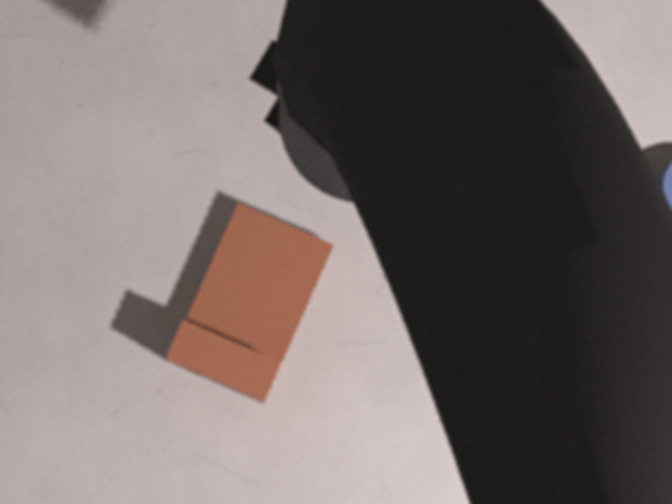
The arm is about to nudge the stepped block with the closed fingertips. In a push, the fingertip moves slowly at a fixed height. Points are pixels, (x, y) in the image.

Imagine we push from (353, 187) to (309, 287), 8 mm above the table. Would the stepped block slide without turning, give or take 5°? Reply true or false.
false
